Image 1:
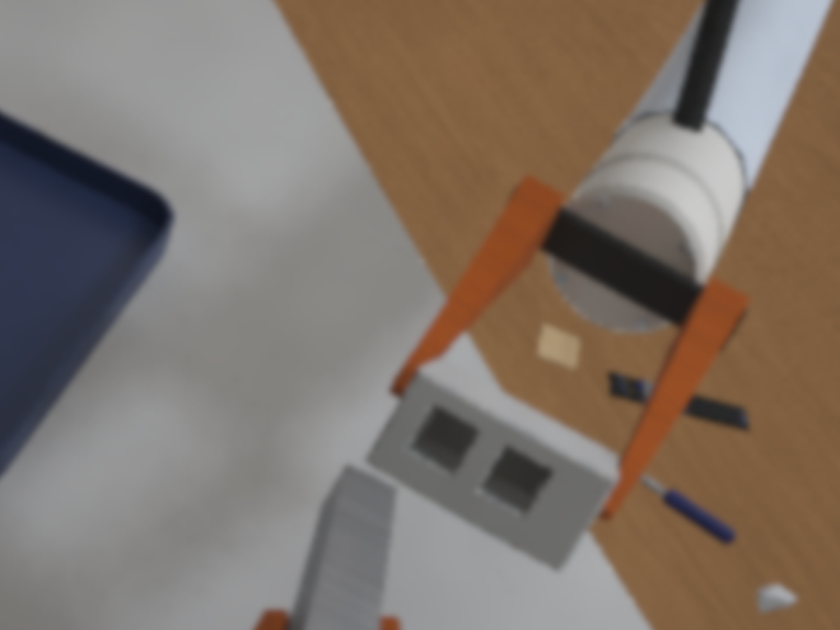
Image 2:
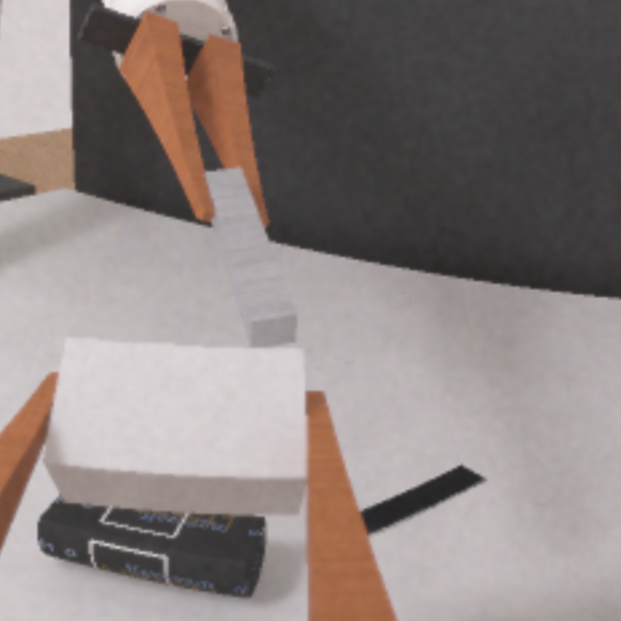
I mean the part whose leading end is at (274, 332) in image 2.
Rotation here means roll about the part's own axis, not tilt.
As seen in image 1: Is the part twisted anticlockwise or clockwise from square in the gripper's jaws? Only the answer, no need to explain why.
Clockwise
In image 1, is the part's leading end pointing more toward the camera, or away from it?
Away
